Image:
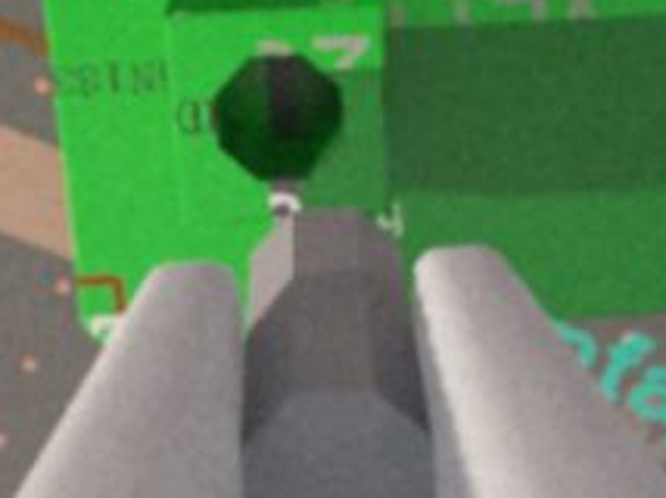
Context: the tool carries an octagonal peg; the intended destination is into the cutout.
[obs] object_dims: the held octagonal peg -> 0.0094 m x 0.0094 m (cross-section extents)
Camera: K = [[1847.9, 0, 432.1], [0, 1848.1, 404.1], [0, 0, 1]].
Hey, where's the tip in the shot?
(327, 280)
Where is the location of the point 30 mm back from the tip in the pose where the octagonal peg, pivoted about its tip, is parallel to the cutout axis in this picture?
(338, 482)
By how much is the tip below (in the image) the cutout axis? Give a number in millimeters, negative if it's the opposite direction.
0.1
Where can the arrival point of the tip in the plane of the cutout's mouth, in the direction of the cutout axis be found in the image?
(318, 119)
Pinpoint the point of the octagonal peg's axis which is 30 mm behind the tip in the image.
(338, 482)
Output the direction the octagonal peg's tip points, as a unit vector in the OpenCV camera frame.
[-0.07, -0.39, 0.92]
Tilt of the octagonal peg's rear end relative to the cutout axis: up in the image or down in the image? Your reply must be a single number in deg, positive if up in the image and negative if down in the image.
0
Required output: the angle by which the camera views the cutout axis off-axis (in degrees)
14 degrees
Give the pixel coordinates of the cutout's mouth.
(280, 118)
